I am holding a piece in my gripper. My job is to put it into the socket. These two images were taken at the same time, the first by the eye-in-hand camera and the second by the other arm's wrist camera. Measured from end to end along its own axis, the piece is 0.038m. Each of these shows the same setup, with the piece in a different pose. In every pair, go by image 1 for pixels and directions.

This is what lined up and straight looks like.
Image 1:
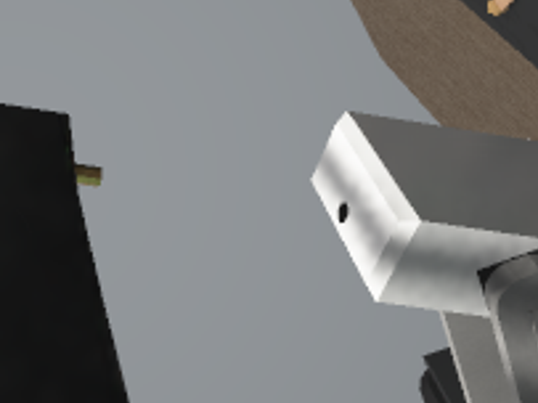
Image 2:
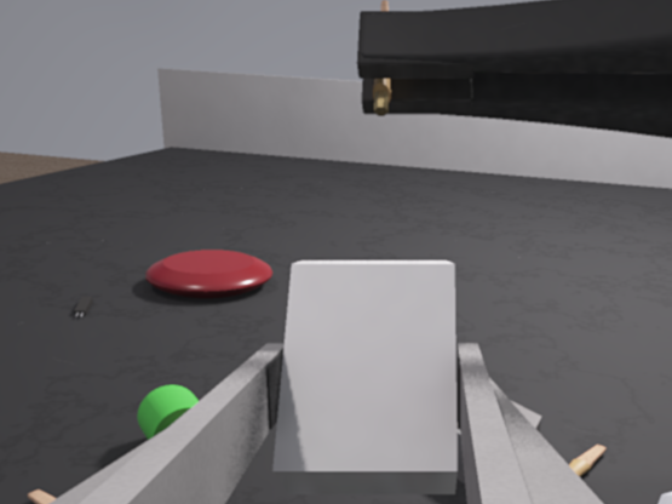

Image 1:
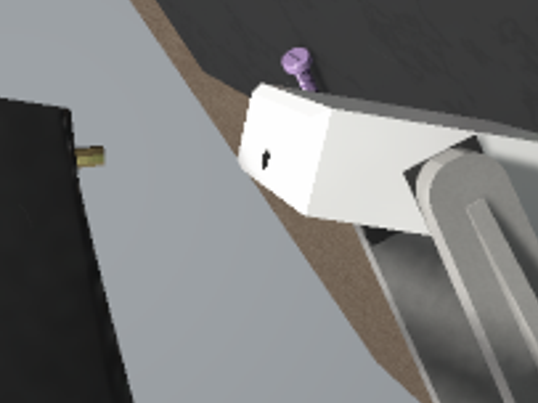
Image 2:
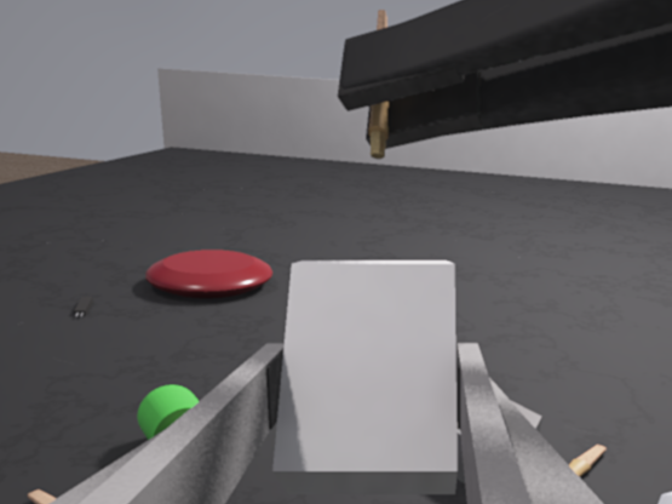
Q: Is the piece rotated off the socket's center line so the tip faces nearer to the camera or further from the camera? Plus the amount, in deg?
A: 1° nearer
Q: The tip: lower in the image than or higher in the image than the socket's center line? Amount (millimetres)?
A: 4.0 mm lower
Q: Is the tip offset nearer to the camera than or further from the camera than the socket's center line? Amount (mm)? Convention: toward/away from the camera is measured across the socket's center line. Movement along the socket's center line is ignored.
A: 0.7 mm further

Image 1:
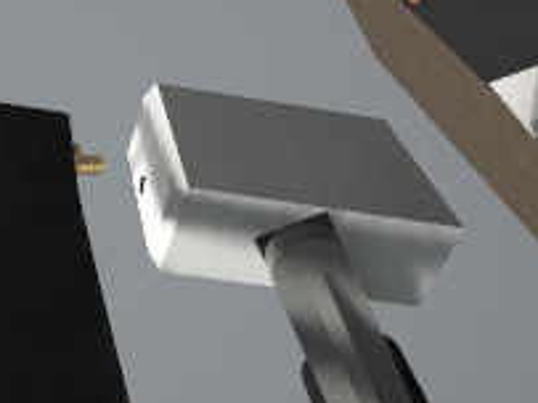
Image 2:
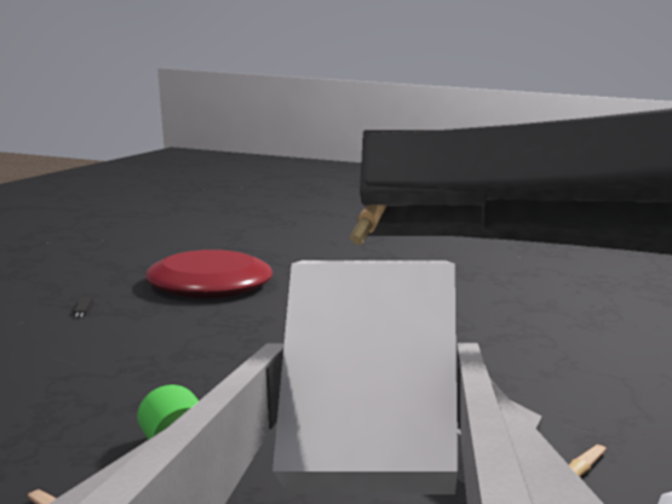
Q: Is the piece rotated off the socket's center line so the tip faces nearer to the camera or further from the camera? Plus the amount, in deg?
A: 22° further
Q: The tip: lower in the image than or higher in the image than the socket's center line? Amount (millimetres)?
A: 2.5 mm higher
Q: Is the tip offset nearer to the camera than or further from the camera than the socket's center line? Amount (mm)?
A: 4.1 mm further

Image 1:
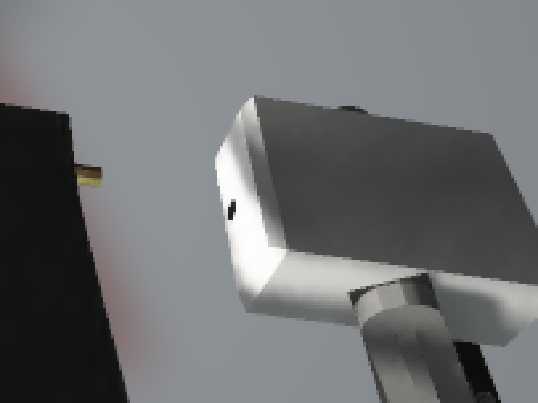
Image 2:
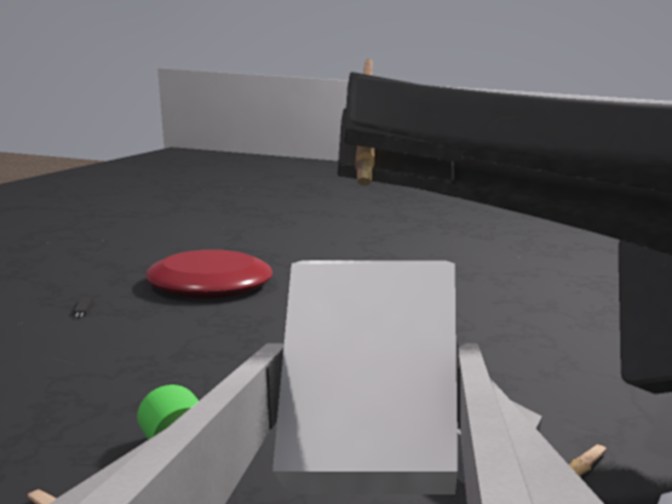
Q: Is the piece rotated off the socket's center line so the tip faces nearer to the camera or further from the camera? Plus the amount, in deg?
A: 1° nearer
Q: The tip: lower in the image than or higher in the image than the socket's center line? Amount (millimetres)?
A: 2.4 mm higher
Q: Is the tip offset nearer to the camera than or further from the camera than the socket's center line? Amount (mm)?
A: 2.6 mm further
